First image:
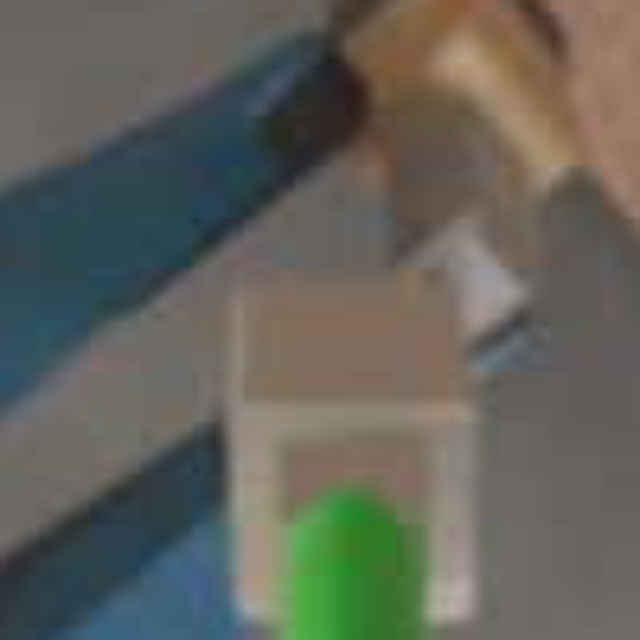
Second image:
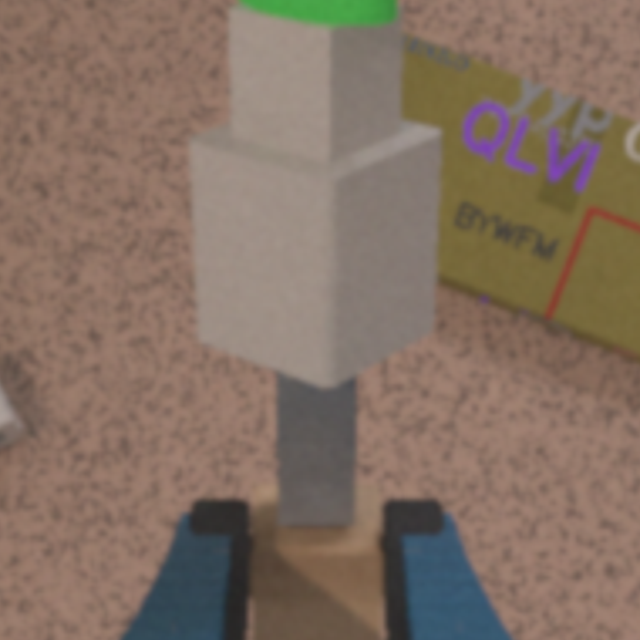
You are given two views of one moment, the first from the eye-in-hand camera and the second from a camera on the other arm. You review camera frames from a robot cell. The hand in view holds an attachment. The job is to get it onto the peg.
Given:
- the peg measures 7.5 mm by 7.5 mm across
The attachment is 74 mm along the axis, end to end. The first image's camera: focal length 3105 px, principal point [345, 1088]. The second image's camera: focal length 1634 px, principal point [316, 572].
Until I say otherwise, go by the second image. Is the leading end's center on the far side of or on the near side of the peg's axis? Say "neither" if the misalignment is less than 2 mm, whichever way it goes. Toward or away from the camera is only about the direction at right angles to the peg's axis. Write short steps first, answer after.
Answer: The second image: leading end at [316, 336], peg at [316, 301]
The first image: leading end at [351, 386], peg at [468, 289]
Let g be the gap along the axis, d the offset away from the second image's camera, and s the offset to the right in the second image
s ≈ 0.0 mm
In the second image it looks -3.0 mm out along the axis: 0.91 g + 0.4 d = -3.0
In the first image it looks -8.3 mm across the axis (right is positive): 0.83 d + 0.56 s = -8.3
Solving: g = 1.1 mm, d = -10.0 mm
Final answer: near side
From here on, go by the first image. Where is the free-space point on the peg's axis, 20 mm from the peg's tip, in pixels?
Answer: [479, 429]
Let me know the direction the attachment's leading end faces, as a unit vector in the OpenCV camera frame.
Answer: [0.00, -0.63, 0.78]
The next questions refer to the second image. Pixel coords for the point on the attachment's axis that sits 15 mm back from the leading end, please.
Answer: [316, 168]
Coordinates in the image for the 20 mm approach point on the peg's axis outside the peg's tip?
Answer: [316, 83]
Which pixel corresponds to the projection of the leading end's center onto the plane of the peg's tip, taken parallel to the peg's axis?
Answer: [316, 348]
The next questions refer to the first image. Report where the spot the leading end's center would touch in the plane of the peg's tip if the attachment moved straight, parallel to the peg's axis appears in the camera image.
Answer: [351, 379]
